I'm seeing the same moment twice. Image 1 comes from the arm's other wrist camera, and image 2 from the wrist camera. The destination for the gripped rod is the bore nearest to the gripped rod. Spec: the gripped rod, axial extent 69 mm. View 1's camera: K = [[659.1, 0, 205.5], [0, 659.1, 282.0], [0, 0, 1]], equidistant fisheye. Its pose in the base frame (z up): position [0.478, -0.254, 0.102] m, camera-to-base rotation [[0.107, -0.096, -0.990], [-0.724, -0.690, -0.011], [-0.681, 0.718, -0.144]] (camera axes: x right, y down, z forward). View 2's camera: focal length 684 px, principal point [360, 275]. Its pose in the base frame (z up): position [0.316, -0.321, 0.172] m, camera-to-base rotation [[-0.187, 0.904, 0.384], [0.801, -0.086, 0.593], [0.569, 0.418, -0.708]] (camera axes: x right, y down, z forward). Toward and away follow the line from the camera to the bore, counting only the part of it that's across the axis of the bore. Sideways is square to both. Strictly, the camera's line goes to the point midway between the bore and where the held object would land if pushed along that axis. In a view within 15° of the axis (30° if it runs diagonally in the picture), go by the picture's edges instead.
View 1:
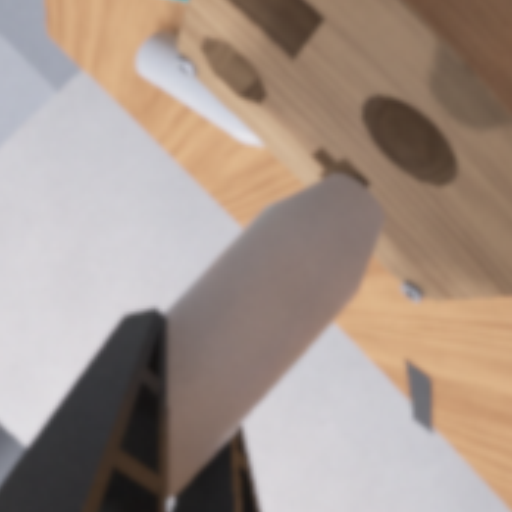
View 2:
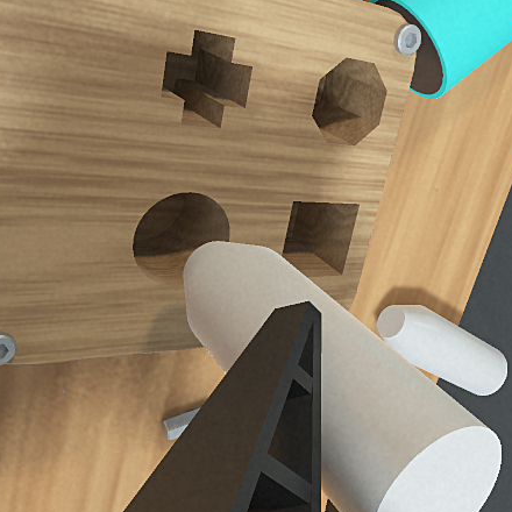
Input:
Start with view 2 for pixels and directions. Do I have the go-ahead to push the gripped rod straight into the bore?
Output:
Yes. It's lined up and straight, so guide it straight in.
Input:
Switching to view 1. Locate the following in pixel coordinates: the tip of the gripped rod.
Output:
[357, 199]
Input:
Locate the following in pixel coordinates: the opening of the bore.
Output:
[408, 141]
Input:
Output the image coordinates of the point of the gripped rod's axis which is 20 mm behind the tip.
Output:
[281, 282]
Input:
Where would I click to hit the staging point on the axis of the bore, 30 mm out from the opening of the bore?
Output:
[302, 259]
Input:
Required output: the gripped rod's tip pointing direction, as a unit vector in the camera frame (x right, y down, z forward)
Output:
[0.68, -0.72, 0.15]
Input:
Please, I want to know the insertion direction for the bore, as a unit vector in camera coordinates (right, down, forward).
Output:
[0.68, -0.72, 0.14]
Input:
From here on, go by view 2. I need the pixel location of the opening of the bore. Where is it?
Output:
[183, 240]
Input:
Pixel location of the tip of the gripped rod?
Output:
[212, 269]
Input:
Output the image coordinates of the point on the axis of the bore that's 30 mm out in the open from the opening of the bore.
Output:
[246, 302]
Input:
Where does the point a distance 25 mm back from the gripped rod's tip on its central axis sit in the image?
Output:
[273, 330]
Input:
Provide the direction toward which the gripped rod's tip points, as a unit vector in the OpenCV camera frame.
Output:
[-0.57, -0.42, 0.71]
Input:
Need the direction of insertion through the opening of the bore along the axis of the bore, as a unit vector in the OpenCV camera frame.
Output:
[-0.57, -0.42, 0.71]
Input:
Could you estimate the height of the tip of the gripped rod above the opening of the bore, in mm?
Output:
15.3 mm
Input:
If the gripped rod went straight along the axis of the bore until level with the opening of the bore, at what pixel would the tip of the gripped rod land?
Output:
[183, 240]
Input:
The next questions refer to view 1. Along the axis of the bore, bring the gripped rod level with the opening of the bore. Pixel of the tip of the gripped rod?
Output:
[408, 142]
